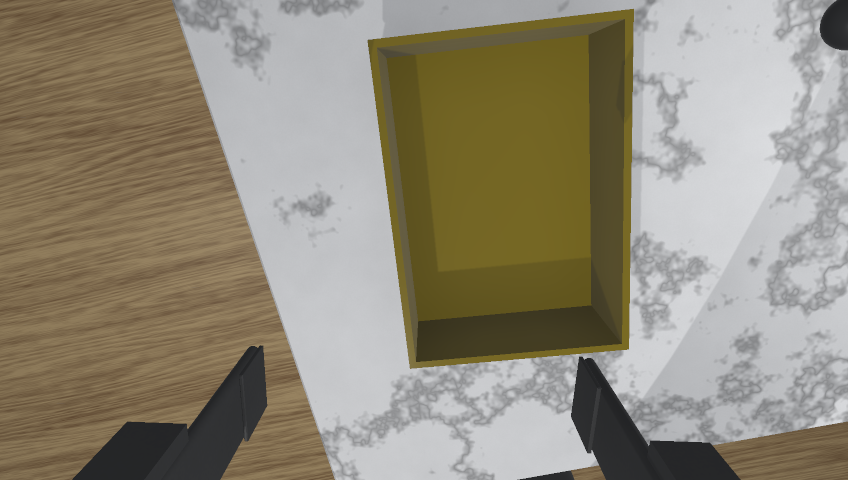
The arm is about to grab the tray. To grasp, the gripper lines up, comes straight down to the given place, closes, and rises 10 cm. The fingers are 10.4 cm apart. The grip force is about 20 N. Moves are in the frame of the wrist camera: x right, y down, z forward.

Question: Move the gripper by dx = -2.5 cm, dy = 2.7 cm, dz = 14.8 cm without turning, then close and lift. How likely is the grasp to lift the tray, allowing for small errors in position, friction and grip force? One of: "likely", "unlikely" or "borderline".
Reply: unlikely

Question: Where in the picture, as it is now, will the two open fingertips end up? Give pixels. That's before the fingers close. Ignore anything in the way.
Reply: [303, 351] and [463, 357]

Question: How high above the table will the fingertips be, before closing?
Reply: 2.6 cm

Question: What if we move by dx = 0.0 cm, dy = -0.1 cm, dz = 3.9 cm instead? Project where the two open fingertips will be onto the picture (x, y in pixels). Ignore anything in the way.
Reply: [296, 346] and [545, 355]

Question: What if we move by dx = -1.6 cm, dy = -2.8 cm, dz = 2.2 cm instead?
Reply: [243, 284] and [513, 294]

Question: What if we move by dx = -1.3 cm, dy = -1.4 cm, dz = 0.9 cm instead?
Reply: [238, 328] and [530, 339]

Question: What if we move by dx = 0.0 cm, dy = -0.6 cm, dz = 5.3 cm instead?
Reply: [305, 329] and [536, 337]
